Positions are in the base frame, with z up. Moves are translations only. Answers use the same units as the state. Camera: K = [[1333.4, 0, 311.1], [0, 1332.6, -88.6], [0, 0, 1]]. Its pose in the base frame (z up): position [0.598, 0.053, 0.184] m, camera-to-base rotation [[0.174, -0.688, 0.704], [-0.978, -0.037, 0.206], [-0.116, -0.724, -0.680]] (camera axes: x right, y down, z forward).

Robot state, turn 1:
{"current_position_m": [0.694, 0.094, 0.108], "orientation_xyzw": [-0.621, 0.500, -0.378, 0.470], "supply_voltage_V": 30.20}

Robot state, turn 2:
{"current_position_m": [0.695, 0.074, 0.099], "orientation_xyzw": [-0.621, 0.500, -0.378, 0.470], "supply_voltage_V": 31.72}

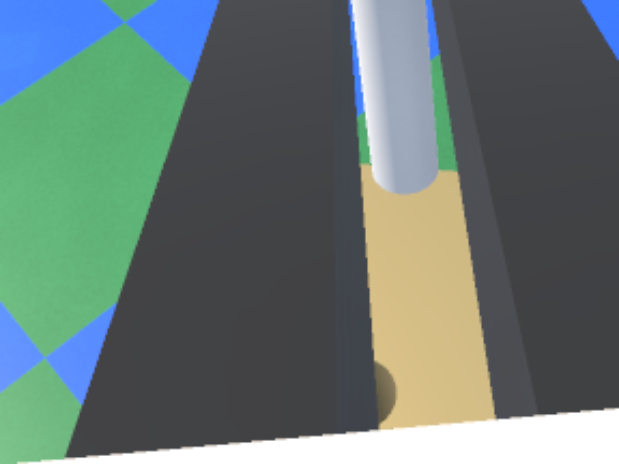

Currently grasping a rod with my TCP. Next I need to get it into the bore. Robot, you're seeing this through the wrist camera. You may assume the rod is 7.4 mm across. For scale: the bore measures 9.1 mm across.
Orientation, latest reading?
[-0.621, 0.500, -0.378, 0.470]
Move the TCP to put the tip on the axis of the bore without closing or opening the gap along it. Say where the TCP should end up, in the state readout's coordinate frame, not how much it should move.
[0.681, 0.080, 0.099]
